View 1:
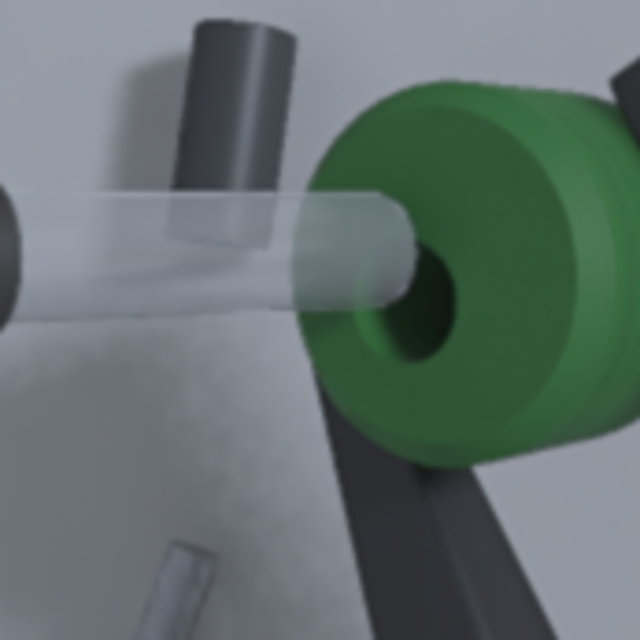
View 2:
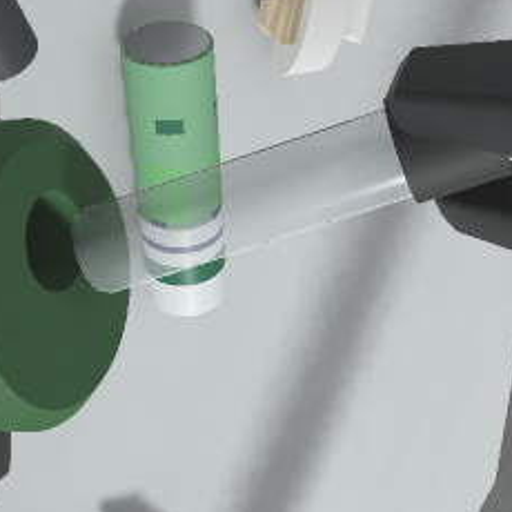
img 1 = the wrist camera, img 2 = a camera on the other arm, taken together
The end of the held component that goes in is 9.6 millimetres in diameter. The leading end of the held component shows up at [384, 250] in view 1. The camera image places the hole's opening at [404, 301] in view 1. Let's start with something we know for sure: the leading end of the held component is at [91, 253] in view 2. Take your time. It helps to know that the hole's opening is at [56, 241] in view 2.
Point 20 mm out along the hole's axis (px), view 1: [254, 314]
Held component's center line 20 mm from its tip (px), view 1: [176, 254]
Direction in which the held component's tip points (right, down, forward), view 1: [0.74, 0.00, 0.67]
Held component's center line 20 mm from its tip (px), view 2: [262, 196]
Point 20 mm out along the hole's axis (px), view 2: [228, 235]
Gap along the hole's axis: 2 mm
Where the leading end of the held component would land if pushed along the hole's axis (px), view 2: [79, 253]
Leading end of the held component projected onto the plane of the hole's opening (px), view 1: [394, 250]
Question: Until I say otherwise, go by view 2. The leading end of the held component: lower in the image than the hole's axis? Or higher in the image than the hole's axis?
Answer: Lower
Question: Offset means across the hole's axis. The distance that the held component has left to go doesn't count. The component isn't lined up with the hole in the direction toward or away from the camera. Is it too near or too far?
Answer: Too far
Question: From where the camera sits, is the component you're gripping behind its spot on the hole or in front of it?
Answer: Behind
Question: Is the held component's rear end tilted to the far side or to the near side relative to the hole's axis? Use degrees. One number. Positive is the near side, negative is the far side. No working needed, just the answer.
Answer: -10
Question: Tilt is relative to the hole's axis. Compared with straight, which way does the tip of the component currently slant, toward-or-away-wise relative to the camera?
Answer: Toward the camera
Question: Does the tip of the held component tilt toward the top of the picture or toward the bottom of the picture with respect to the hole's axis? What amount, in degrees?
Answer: 16° down
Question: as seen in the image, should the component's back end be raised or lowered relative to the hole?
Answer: it should be lowered.
